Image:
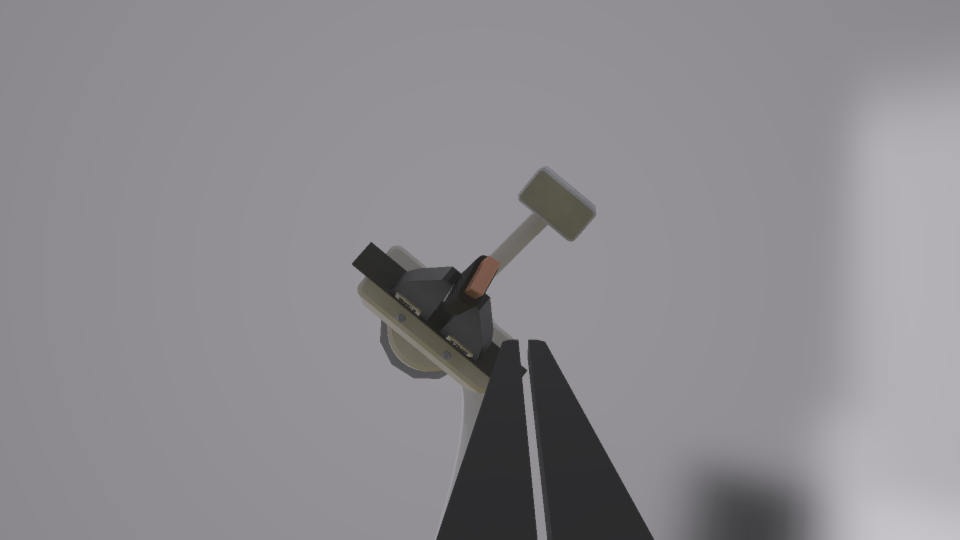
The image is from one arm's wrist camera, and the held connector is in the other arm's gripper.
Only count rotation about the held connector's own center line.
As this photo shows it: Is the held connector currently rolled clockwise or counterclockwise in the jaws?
counterclockwise

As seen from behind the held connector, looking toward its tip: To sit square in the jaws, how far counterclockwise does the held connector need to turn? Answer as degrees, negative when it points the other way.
9.6

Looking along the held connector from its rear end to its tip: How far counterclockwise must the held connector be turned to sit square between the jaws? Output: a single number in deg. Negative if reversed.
9.6

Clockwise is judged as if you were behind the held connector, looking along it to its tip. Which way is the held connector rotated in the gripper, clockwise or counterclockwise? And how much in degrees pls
clockwise, 9.6 degrees
